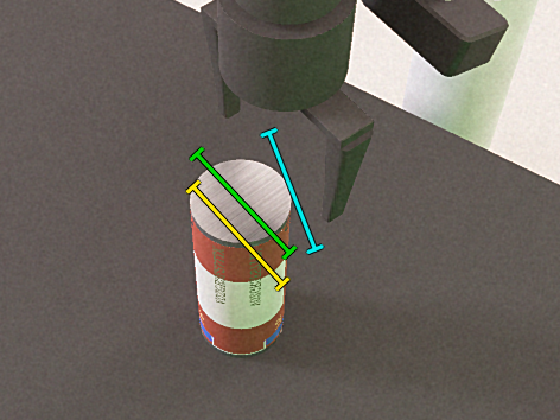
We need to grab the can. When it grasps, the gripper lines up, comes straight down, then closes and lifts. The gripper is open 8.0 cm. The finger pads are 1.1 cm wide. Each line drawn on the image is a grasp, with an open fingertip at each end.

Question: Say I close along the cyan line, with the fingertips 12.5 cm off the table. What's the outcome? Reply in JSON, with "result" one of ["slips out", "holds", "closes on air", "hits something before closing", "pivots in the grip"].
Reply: {"result": "slips out"}
